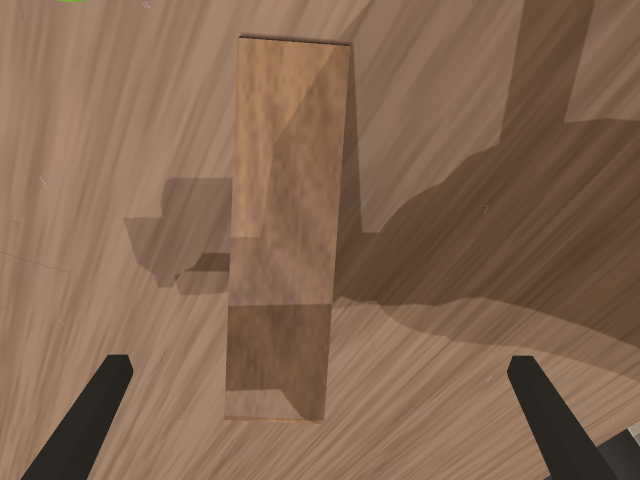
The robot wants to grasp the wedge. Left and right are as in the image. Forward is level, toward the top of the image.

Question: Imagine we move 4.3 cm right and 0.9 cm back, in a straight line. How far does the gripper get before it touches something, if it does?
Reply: About 3.1 cm

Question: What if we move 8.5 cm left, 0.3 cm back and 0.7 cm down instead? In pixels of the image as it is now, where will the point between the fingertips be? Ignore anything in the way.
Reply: (44, 351)

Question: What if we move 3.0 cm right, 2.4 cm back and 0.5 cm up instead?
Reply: (416, 427)
